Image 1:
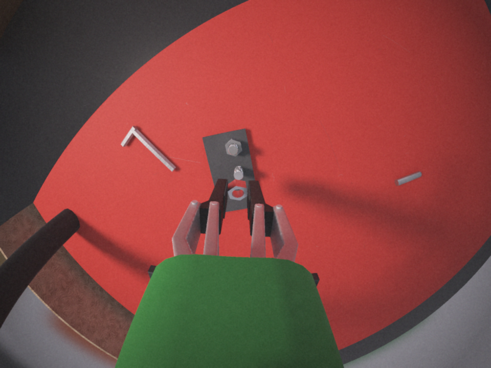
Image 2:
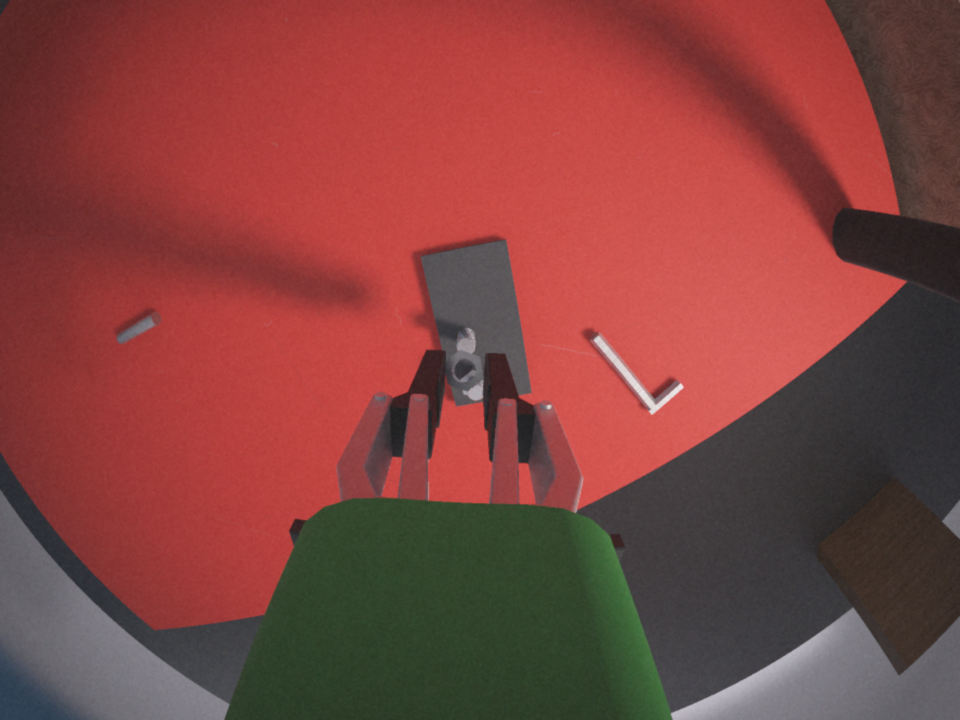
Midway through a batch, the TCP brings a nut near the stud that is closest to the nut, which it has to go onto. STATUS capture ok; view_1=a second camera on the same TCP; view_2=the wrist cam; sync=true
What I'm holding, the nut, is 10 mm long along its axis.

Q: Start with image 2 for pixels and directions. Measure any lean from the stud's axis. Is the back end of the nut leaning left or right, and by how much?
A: Left, 6°

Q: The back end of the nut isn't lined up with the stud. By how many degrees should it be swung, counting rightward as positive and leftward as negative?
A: +6°

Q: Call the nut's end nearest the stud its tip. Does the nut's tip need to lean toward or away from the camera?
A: It needs to lean toward the camera.
